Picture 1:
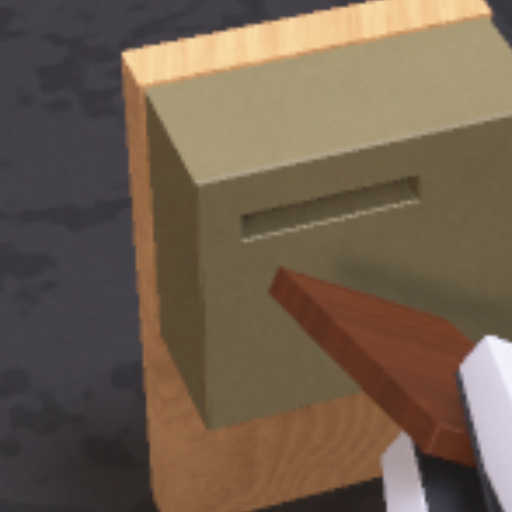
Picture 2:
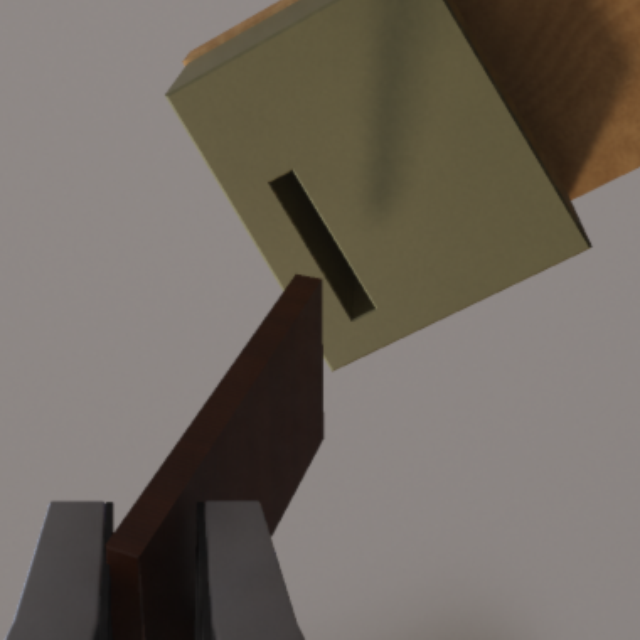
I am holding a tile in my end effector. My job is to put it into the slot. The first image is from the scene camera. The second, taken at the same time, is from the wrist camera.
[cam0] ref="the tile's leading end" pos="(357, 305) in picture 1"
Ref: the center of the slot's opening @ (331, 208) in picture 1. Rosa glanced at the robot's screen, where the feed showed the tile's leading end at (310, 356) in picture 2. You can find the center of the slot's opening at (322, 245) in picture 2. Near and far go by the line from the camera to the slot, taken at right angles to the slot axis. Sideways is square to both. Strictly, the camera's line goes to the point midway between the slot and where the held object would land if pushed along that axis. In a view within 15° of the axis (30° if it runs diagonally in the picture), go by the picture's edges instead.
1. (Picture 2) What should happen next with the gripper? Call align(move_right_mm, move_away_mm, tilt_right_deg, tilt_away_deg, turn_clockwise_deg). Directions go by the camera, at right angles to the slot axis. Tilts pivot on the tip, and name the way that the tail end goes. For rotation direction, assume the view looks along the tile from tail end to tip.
align(-0.3, -6.2, 15, -10, -31)

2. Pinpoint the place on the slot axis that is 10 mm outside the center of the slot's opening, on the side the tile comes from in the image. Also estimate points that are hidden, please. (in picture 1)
(356, 251)

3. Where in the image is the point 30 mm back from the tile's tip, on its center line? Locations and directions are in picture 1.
(447, 390)

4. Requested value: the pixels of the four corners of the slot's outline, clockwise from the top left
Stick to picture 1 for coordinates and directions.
(241, 216), (417, 176), (417, 200), (242, 240)

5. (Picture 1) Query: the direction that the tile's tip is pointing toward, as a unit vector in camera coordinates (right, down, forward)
[-0.41, -0.27, 0.87]

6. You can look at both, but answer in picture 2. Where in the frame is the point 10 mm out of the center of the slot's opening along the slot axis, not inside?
(319, 271)

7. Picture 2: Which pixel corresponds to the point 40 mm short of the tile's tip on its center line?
(186, 561)

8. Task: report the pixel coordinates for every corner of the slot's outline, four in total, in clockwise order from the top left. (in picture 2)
(269, 182), (292, 170), (375, 308), (352, 320)

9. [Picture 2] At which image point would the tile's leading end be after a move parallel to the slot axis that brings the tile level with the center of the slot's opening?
(319, 284)

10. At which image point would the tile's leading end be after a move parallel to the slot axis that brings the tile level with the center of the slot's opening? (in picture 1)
(293, 195)
